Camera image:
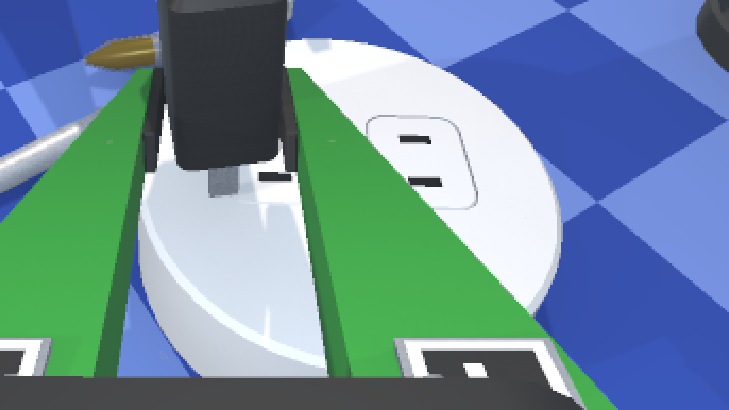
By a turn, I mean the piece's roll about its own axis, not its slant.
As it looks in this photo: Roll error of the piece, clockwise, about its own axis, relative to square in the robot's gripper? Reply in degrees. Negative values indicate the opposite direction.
-9

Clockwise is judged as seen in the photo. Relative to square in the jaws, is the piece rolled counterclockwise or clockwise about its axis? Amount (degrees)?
counterclockwise, 9 degrees

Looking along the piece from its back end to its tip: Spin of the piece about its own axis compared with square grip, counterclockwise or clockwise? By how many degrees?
counterclockwise, 9 degrees
